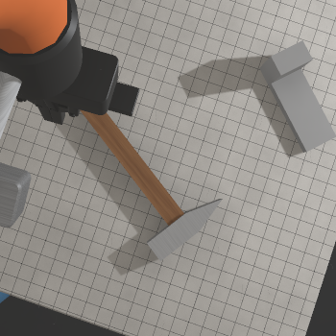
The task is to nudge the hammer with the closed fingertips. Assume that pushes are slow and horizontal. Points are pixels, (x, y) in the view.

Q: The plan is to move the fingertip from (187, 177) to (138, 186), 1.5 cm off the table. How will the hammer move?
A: It slides, and turns counterclockwise by about 20° (seen from above).
